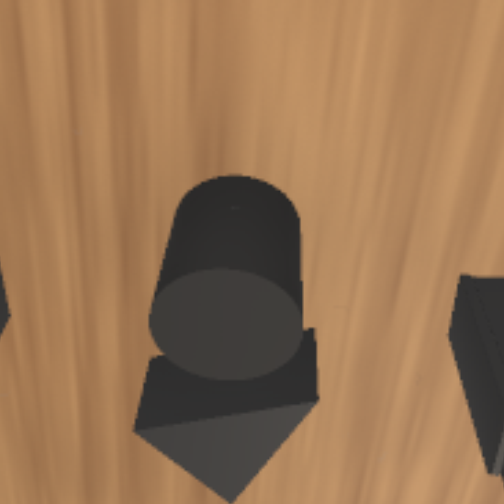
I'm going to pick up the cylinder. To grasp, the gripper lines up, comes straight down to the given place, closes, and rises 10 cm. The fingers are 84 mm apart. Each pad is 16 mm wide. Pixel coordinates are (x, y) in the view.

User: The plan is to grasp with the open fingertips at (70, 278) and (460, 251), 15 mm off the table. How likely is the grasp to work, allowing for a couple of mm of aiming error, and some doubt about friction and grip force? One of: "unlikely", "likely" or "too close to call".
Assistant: likely
